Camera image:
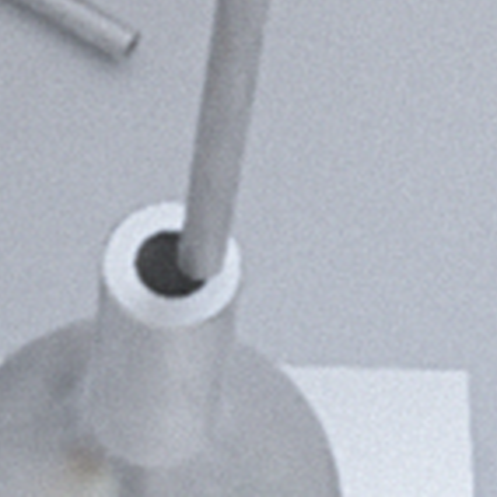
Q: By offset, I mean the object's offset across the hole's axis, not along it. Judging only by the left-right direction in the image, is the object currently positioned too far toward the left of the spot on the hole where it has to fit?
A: No
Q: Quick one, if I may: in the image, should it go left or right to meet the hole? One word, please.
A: left
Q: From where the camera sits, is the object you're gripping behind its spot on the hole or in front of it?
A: Behind
